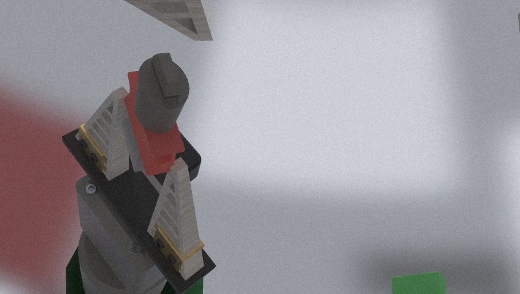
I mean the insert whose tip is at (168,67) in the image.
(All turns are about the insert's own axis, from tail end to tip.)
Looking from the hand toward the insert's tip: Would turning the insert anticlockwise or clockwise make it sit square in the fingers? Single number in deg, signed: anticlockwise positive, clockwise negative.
-20
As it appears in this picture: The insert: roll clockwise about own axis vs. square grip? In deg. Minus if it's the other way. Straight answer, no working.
20
